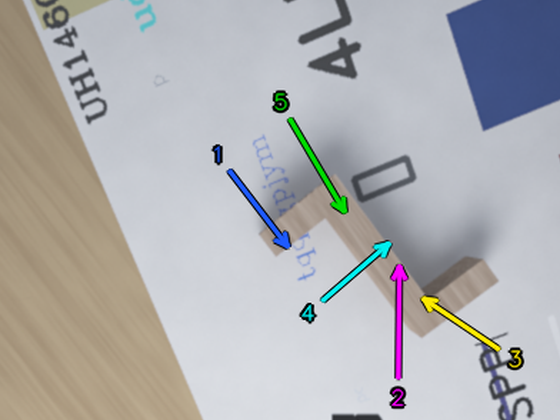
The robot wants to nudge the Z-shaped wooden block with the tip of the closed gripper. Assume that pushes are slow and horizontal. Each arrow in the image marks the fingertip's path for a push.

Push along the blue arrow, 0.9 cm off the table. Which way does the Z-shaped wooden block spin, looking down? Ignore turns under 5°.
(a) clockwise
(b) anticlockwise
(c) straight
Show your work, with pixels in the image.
The push goes from [230, 171] to [287, 245].
In the image, it goes mostly down.
The center of mass is at [374, 256].
The push's line passes left of the center of mass.
Pushing down, left of the center of mass, turns it counterclockwise.
Answer: b
